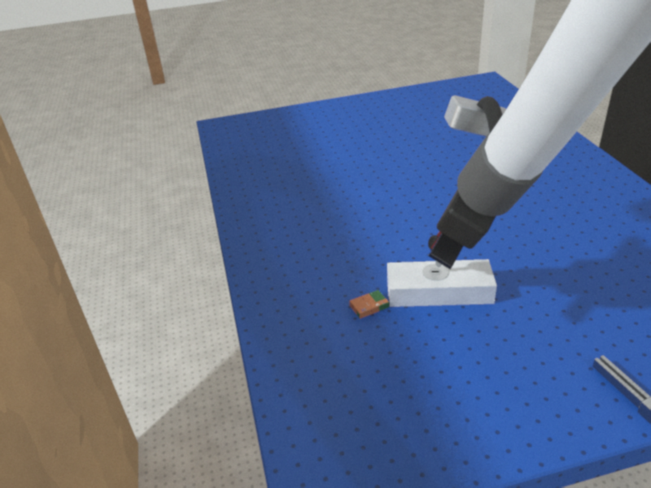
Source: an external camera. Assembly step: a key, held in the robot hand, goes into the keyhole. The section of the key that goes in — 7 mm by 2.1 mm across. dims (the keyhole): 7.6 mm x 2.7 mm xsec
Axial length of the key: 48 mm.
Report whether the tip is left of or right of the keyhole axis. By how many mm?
right, 3 mm

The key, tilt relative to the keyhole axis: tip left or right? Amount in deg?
Hard to tell from this view: somewhere between 23° left and 17° right. A closer look or another angle would help.

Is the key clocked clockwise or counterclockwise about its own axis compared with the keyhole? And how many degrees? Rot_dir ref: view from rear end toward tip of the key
Hard to tell from this view: probably between 45° clockwise and 10° counterclockwise. A closer look or another angle would help.

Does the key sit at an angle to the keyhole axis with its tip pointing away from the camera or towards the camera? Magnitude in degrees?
Unclear from this view: probably between 5° away and 50° away. I'd look again from closer, or from another side.

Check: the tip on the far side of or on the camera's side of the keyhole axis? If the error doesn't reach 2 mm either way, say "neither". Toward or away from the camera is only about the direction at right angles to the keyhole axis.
neither

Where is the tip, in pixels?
(438, 266)

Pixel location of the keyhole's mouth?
(435, 271)

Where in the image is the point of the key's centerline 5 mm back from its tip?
(438, 263)

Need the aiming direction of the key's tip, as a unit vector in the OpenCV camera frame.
[0.08, 0.60, 0.80]

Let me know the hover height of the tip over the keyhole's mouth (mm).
8 mm

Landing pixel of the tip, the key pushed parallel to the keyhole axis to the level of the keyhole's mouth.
(438, 272)

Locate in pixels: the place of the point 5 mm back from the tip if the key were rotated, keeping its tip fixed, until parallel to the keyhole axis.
(438, 262)

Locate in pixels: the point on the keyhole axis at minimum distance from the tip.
(435, 266)
